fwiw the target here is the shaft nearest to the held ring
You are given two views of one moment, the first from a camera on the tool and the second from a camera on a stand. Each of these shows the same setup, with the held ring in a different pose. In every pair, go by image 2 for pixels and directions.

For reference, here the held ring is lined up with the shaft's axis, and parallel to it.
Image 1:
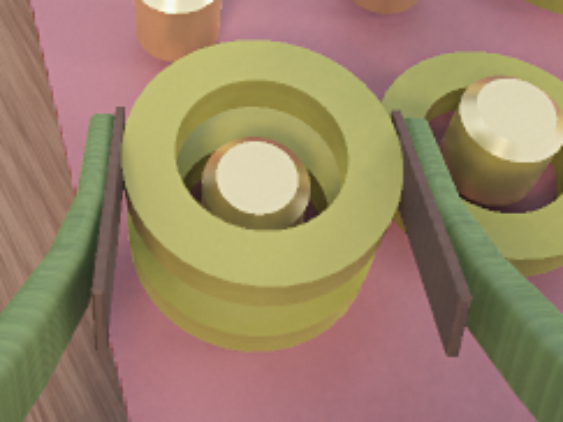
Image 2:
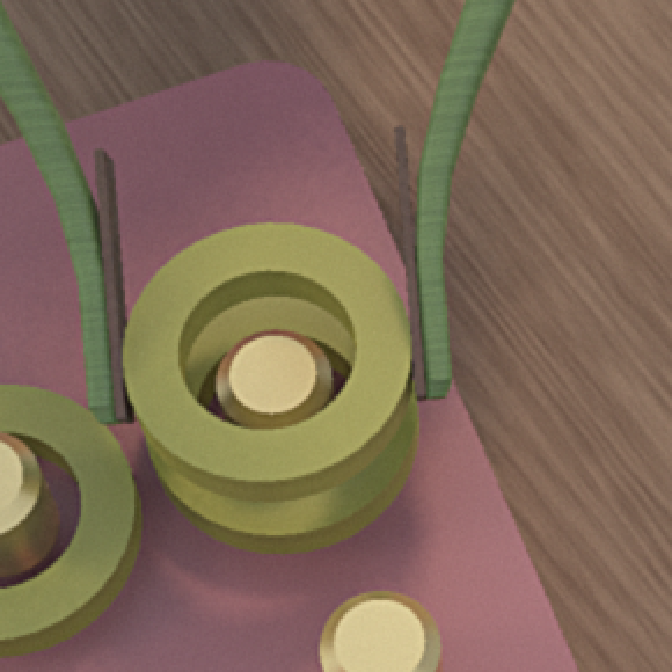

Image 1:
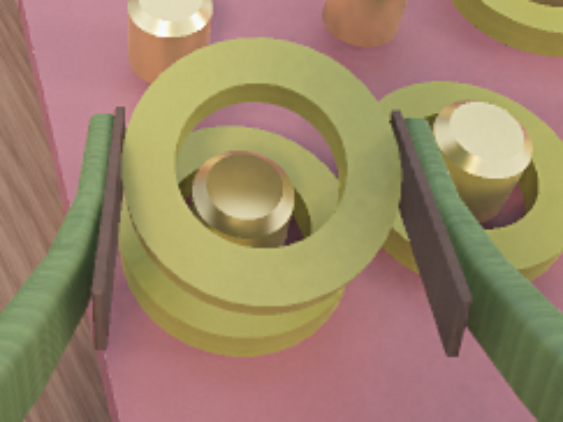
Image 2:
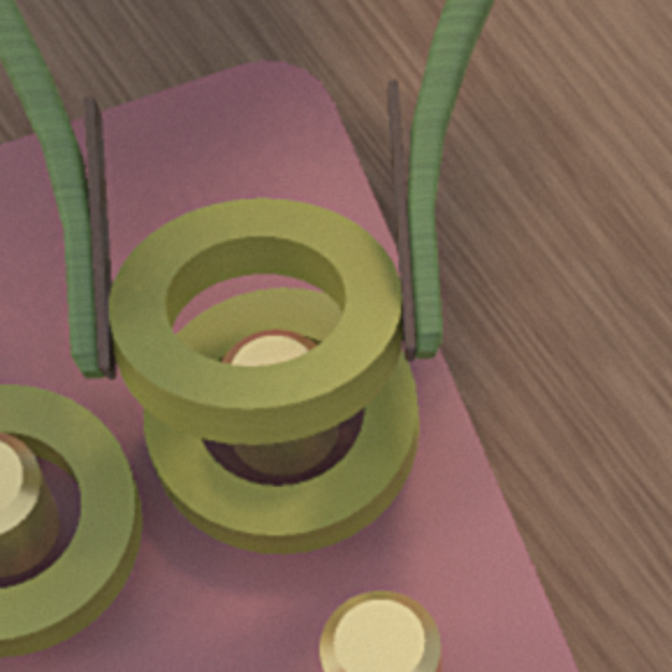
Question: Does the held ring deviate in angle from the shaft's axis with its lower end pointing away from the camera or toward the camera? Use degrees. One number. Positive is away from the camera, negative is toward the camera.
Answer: -15
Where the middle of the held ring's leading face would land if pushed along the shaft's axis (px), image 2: [264, 358]
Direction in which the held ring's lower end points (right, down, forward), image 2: [-0.01, 0.61, 0.79]
